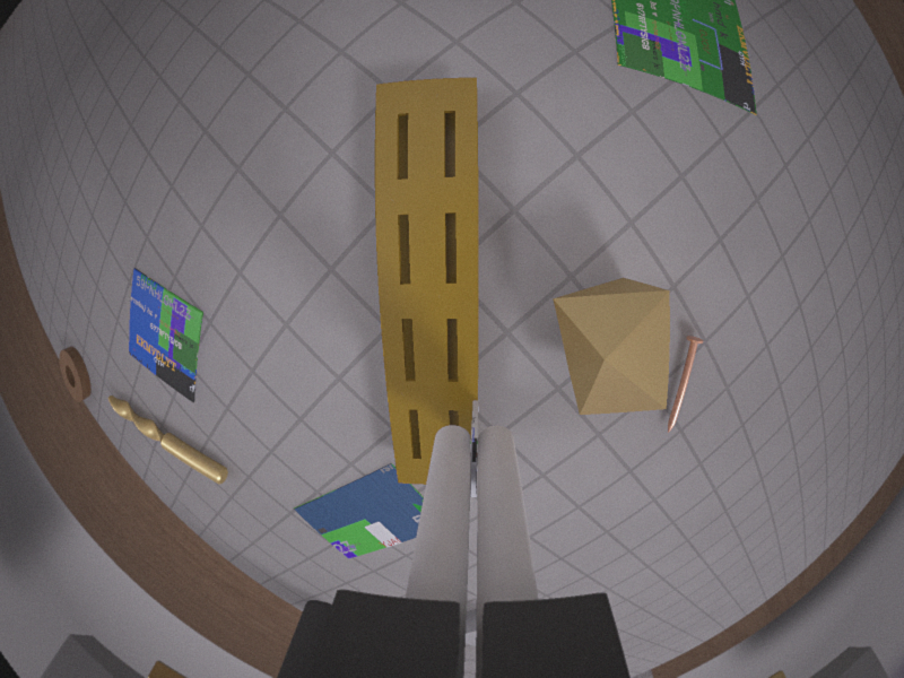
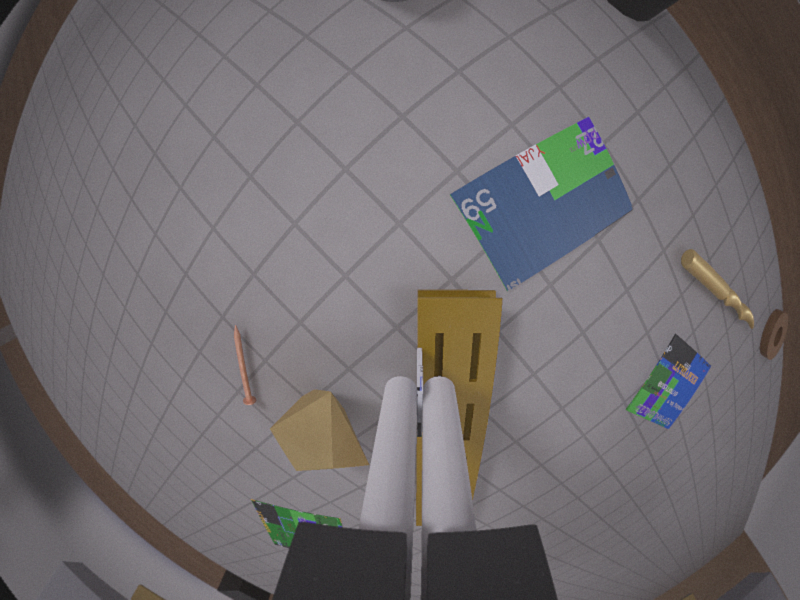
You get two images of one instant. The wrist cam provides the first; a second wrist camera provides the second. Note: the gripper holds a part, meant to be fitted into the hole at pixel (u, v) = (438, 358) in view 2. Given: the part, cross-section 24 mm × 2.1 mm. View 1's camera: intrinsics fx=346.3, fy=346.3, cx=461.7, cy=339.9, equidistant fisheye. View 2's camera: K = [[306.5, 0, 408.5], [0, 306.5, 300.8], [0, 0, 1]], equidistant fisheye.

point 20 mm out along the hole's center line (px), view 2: (441, 381)
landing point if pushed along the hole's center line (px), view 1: (475, 425)
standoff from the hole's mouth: 0.8 mm
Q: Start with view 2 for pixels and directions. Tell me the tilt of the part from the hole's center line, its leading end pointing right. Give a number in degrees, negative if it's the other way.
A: -1
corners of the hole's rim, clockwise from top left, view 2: (435, 332), (444, 332), (442, 382), (433, 382)
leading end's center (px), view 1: (475, 426)
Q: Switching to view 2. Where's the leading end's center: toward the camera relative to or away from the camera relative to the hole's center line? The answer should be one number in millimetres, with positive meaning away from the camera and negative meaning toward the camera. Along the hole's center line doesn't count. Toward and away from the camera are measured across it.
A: 5.3
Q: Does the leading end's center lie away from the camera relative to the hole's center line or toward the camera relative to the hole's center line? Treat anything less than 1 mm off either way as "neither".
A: away
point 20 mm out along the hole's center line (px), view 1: (451, 465)
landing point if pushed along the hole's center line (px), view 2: (419, 369)
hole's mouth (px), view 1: (454, 436)
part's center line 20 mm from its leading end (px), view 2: (419, 396)
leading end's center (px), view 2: (419, 370)
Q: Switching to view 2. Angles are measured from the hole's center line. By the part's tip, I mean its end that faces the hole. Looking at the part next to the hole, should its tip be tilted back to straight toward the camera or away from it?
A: Its tip should be tilted back away from the camera.
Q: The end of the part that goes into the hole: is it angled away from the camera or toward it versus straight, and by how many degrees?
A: Toward the camera, 3°
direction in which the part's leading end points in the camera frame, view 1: [0.05, -0.25, 0.97]
